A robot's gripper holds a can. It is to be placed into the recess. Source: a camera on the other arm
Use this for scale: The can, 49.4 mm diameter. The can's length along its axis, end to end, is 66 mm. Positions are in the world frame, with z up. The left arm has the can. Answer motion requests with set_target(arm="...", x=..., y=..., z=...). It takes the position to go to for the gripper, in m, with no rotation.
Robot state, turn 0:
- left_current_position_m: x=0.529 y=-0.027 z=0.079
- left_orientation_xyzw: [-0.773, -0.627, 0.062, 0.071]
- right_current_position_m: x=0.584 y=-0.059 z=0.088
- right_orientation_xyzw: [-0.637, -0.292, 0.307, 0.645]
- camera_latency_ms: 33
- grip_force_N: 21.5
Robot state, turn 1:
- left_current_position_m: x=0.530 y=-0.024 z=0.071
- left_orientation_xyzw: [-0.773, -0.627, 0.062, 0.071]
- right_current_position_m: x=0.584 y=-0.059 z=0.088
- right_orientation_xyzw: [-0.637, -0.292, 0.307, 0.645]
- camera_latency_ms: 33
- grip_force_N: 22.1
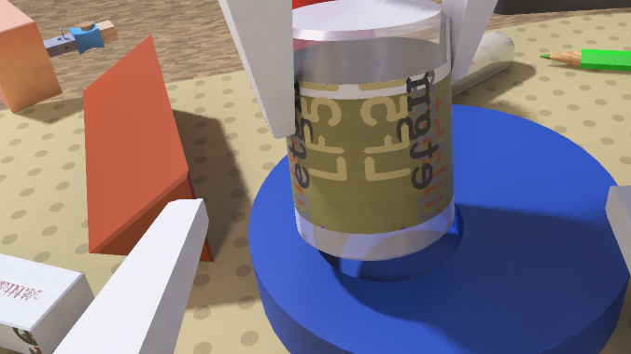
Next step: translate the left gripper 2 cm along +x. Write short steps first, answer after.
Now at x=0.530 y=-0.024 z=0.071
Move by x=0.020 y=0.000 z=0.000
x: 0.530 + 0.020 = 0.550
y: -0.024 + 0.000 = -0.024
z: 0.071 + 0.000 = 0.071
Answer: set_target(arm="left", x=0.550, y=-0.024, z=0.071)
